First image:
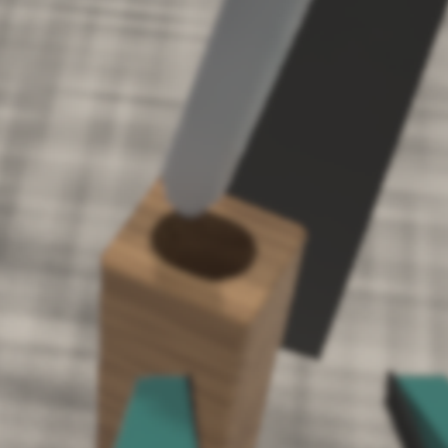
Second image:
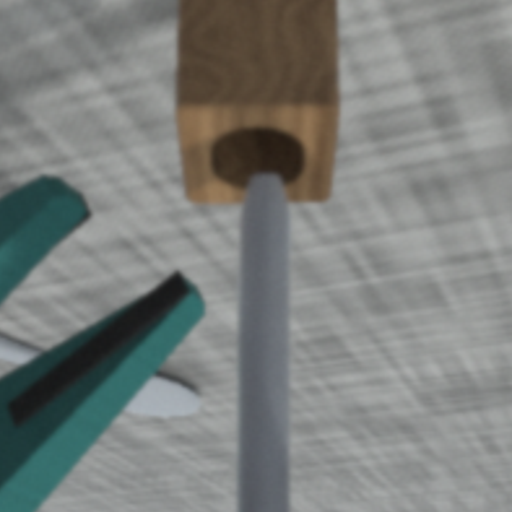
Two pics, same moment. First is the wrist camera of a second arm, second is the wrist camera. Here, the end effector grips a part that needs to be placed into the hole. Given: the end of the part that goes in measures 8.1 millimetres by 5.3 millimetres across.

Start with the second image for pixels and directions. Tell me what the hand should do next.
Tilt the part's back end 11° towards the camera, pivoting on its leading end. Turn it 7° counterclockwise, as seen from its back end. Move the part 3.6 mm away from the camera. Then slide it straight in.
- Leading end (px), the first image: [183, 201]
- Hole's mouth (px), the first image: [203, 243]
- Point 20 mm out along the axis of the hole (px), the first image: [219, 122]
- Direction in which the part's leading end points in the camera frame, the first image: [-0.19, 0.46, 0.87]
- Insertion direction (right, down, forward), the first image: [-0.02, 0.55, 0.83]
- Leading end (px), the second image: [264, 181]
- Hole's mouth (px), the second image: [257, 160]
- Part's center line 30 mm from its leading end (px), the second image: [263, 452]
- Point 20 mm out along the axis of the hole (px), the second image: [257, 320]
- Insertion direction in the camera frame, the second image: [0.01, -0.94, 0.33]
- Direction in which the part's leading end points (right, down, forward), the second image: [0.01, -0.99, 0.14]
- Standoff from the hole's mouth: 4.9 mm
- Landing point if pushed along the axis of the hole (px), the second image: [264, 142]
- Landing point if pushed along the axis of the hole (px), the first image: [180, 228]
